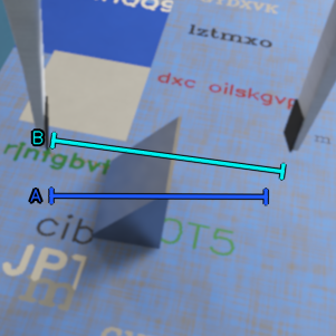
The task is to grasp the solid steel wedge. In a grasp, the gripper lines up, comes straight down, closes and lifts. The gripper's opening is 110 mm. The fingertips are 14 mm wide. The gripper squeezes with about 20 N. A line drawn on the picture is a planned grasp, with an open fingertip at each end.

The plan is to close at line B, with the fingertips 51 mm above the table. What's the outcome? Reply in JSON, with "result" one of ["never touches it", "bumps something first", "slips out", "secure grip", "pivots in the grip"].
{"result": "never touches it"}
